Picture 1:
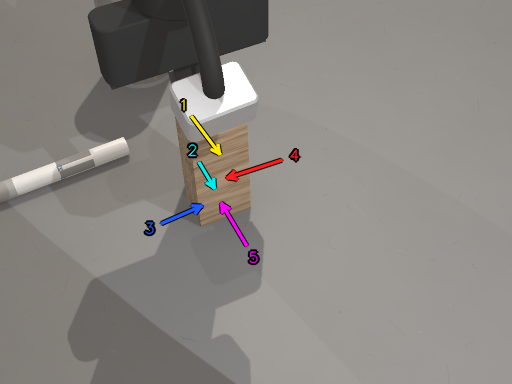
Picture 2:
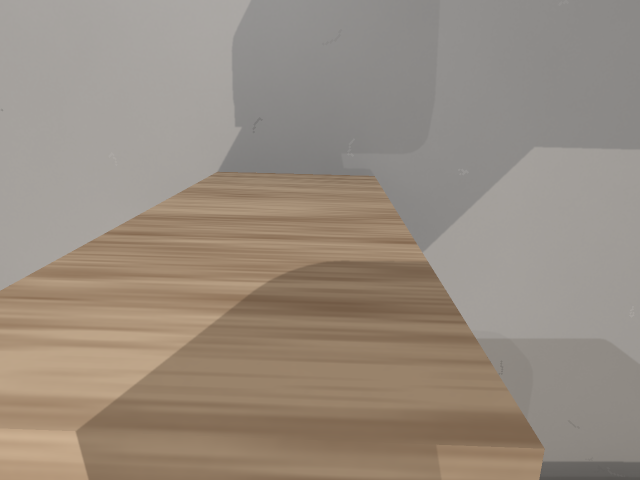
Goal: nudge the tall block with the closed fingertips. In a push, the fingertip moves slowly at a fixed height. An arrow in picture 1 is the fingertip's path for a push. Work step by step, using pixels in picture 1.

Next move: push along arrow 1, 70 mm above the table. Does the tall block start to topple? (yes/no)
Center of mass: [214, 158]
Path: [191, 116] to [219, 153]
The push is 70 mm up, and the edge of the base is 15 mm past the center of mass.
Tipping takes table friction over about 0.2, and most tables have more.
Answer: yes
